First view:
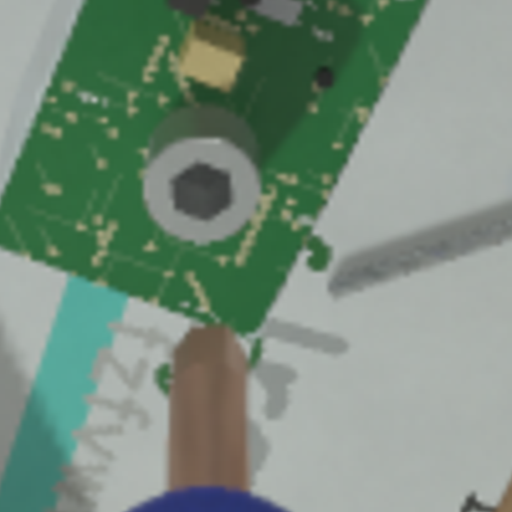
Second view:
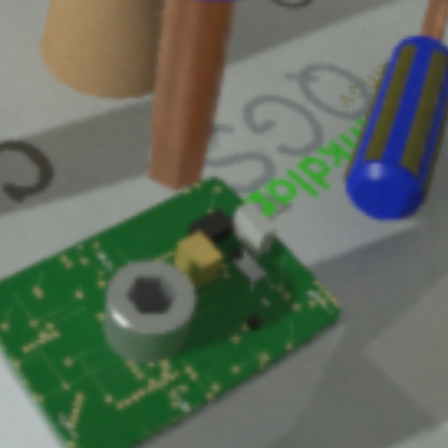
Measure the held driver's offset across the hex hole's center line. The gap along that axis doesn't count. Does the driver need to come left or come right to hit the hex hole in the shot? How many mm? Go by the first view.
Left, 1 mm
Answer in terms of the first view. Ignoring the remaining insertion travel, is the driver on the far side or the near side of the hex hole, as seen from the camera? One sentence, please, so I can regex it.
It is on the far side.
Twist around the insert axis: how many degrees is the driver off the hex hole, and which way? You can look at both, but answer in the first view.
23°, counterclockwise
